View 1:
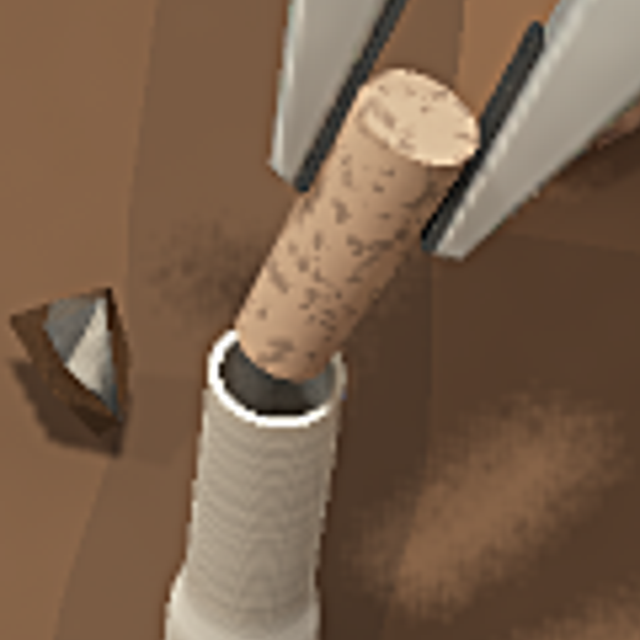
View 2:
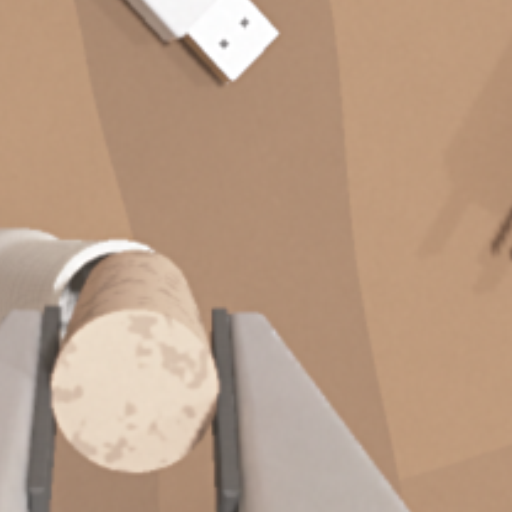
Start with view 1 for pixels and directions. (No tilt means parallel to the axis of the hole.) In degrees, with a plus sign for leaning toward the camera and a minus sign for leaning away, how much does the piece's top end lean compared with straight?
-7°
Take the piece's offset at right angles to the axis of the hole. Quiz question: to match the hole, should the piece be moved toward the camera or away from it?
Away from it
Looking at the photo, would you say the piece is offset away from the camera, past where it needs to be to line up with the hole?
No
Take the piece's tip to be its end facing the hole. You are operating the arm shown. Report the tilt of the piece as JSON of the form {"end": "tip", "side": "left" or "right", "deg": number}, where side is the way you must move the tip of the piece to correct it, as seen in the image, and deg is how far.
{"end": "tip", "side": "right", "deg": 18}
